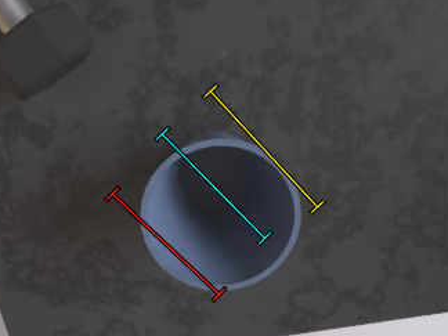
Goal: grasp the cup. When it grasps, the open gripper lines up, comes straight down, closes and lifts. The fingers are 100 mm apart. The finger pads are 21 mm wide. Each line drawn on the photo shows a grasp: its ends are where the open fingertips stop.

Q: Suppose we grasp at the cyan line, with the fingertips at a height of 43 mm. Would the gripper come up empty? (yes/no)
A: no
